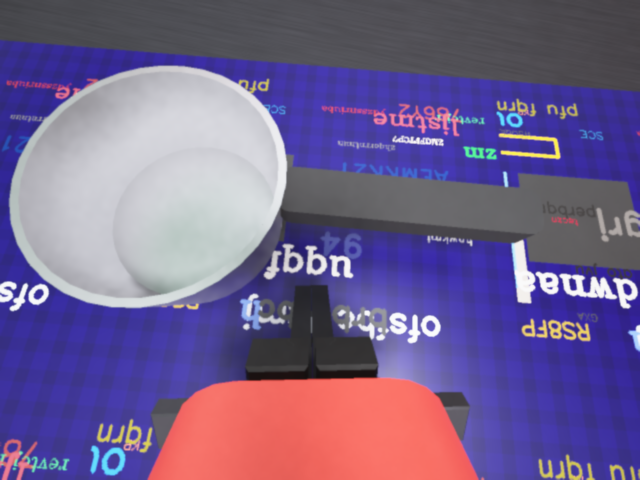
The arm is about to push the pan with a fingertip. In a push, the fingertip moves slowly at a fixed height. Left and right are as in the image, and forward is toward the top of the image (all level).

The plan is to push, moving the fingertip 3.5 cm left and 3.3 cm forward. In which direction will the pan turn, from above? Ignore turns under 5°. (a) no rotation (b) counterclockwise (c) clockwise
a

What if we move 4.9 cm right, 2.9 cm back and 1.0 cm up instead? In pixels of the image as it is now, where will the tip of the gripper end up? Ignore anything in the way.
[428, 371]
